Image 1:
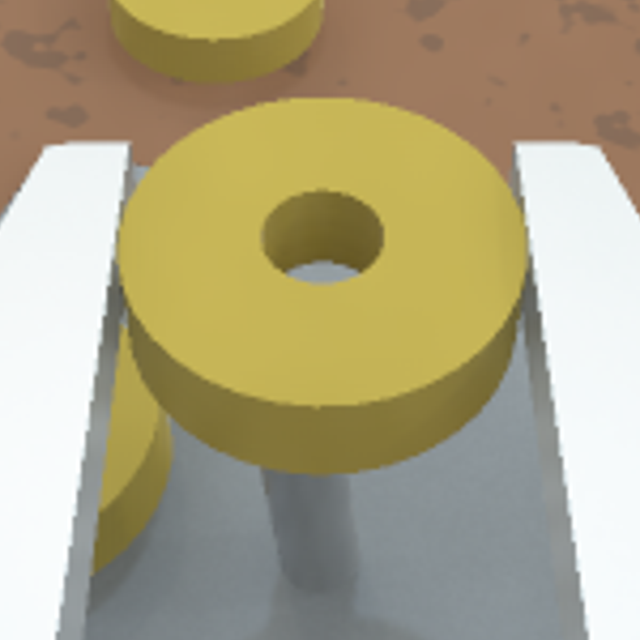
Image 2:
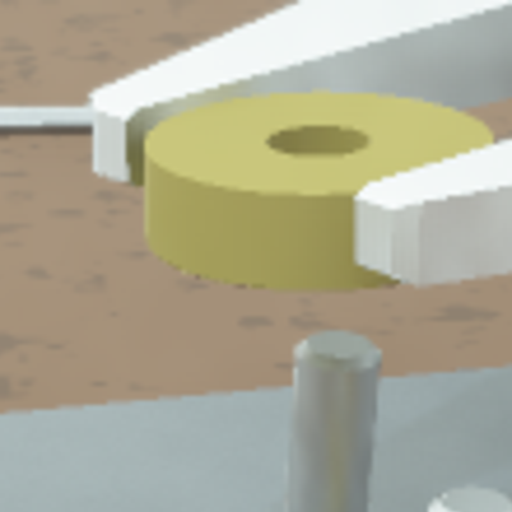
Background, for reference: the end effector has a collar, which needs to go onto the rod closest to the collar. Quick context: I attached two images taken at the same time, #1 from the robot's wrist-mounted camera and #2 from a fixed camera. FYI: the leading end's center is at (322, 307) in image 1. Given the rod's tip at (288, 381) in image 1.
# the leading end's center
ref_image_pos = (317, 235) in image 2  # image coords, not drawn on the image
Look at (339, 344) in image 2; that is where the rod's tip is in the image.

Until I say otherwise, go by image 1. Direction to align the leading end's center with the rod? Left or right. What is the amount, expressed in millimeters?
4.6 mm left
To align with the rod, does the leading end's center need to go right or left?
left
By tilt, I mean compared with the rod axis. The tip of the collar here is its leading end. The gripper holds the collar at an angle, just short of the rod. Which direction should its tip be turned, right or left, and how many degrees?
Right, 5.2 degrees
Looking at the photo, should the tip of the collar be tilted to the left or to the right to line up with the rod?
To the right.
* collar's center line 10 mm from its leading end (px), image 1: (322, 240)
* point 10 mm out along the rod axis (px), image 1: (277, 321)
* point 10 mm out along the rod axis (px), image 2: (346, 259)
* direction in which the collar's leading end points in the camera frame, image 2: [0.02, 0.86, 0.52]
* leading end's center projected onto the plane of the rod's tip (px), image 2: (310, 331)
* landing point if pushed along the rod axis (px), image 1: (332, 376)
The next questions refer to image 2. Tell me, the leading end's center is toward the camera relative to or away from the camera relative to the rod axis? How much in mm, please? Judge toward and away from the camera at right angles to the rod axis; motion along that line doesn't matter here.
3.1 mm away
